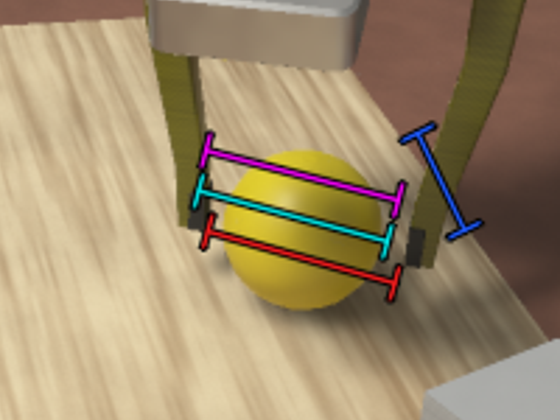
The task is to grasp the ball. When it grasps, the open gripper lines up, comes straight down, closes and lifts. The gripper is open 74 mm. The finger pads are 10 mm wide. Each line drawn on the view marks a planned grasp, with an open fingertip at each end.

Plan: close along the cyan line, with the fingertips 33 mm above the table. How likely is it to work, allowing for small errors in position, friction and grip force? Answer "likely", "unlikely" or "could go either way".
likely
